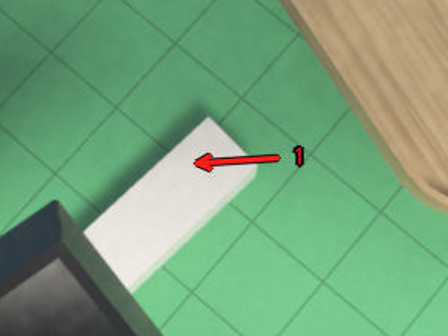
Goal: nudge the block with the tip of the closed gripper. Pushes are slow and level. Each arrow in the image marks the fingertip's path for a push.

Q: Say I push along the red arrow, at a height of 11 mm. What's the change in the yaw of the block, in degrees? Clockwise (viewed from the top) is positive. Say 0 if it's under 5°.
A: -15
